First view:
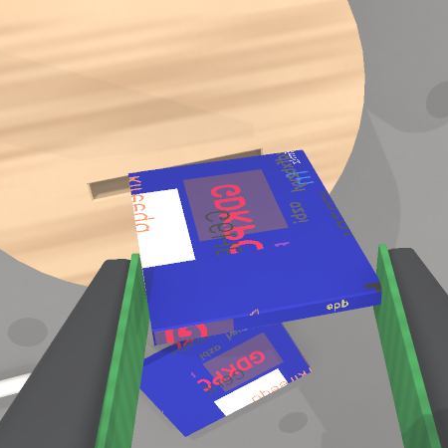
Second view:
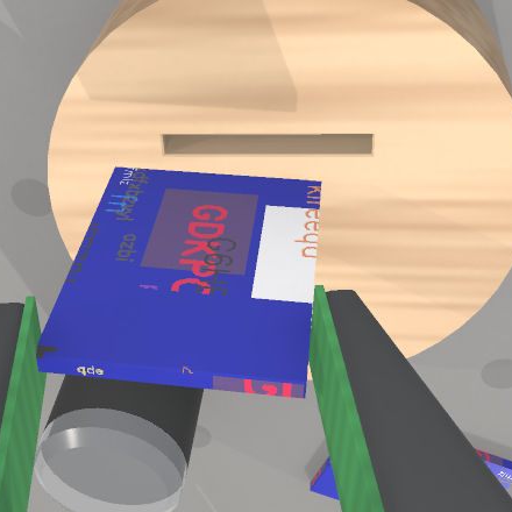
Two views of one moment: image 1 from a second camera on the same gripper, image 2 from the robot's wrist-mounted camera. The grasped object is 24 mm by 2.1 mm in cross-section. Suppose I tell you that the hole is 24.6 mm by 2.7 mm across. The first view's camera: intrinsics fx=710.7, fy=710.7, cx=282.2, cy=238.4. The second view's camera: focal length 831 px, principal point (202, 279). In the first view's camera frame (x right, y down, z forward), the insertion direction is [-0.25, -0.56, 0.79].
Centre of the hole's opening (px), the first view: (178, 174)
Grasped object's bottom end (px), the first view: (217, 167)
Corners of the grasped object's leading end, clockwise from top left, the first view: (127, 172), (302, 148), (302, 162), (130, 186)
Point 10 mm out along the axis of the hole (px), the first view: (188, 211)
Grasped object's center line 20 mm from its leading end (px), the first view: (248, 250)
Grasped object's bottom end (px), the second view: (217, 180)
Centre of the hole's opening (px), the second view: (265, 145)
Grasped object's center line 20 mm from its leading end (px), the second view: (189, 290)
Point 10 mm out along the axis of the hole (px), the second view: (257, 191)
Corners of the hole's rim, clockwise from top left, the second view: (161, 135), (372, 135), (371, 155), (164, 154)
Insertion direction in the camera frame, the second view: [0.15, -0.63, 0.77]
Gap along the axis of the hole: 4.1 mm
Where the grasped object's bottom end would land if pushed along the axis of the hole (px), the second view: (221, 162)
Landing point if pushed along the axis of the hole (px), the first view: (212, 153)
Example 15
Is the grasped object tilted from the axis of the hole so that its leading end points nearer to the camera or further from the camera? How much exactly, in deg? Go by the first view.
0 degrees
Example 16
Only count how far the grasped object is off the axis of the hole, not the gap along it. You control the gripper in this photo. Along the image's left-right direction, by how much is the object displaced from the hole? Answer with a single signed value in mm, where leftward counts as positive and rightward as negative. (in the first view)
-5.6 mm
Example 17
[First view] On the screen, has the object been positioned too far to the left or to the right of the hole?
It has been positioned too far to the right.
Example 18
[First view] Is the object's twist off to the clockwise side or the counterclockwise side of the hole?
clockwise
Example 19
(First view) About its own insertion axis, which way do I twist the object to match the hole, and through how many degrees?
Counterclockwise, through 4 degrees.
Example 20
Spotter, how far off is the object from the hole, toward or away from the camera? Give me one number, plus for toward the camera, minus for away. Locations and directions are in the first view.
+1.7 mm
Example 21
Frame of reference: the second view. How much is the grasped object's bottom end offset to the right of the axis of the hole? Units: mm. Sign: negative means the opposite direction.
-4.6
